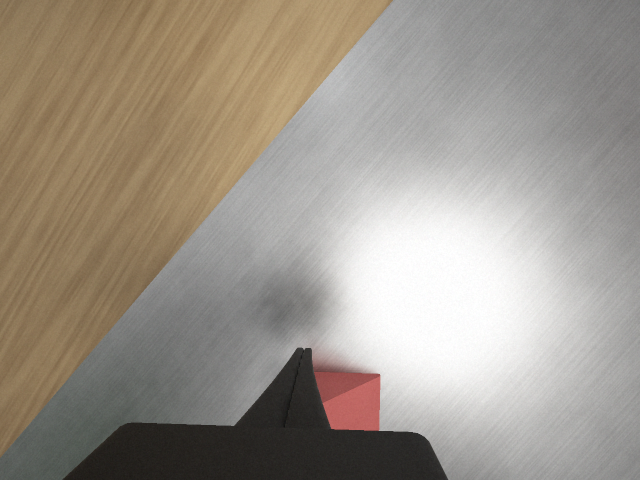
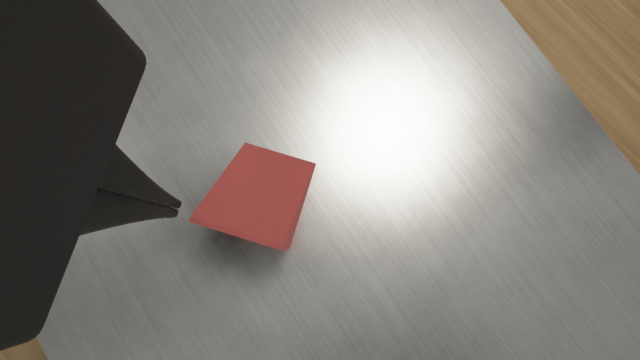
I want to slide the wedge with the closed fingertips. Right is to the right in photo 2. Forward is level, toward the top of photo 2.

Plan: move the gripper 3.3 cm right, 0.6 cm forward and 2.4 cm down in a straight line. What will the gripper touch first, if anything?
The wedge
